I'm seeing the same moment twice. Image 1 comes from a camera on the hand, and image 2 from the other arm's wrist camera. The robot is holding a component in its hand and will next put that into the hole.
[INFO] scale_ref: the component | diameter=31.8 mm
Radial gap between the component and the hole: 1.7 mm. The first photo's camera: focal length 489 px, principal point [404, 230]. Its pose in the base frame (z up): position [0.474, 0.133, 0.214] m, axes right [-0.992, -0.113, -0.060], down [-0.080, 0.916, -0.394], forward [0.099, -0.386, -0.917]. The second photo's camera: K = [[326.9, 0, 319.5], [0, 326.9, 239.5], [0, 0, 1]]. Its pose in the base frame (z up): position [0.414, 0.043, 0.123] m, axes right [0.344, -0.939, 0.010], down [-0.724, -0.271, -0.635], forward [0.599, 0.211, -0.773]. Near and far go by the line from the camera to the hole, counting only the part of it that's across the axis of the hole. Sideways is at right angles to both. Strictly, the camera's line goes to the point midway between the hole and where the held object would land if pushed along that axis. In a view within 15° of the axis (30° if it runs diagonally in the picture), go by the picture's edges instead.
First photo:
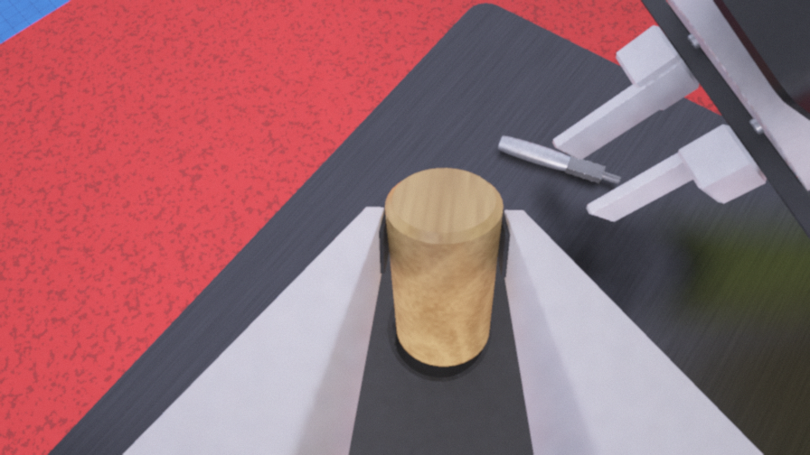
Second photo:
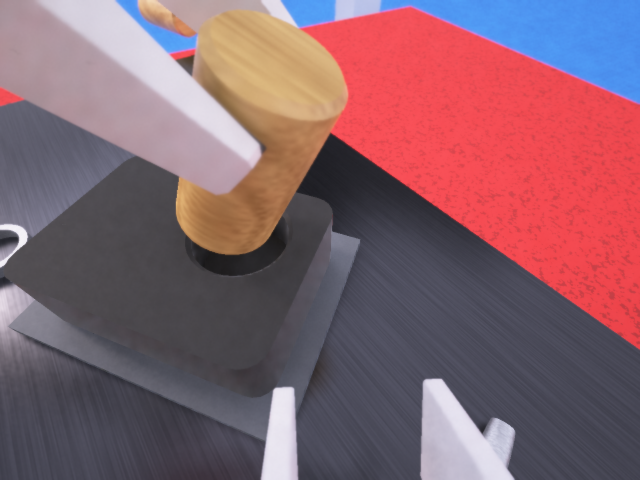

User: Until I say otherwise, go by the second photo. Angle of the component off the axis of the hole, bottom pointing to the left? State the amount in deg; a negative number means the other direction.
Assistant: 20
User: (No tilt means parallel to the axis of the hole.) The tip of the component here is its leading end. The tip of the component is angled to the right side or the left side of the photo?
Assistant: It is angled to the left side.
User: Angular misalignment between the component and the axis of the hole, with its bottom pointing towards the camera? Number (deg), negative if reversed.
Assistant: -15
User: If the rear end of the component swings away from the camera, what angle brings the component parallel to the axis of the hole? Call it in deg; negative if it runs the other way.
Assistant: 15
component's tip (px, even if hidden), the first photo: [442, 329]
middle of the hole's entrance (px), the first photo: [439, 327]
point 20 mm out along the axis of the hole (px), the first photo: [439, 315]
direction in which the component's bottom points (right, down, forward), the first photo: [0.05, 0.74, 0.67]
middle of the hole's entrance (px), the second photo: [239, 232]
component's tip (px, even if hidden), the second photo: [226, 215]
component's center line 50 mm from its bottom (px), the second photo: [270, 90]
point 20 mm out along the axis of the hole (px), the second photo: [228, 190]
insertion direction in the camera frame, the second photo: [-0.01, 0.63, 0.77]
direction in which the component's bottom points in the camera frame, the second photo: [-0.41, 0.49, 0.77]
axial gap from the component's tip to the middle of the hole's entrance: 9.3 mm
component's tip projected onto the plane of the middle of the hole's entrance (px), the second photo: [232, 233]
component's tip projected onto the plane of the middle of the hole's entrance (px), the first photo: [442, 334]
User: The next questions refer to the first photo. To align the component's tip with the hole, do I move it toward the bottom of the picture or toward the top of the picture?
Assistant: up
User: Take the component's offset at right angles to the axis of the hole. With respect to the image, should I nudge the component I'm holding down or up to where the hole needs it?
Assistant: up
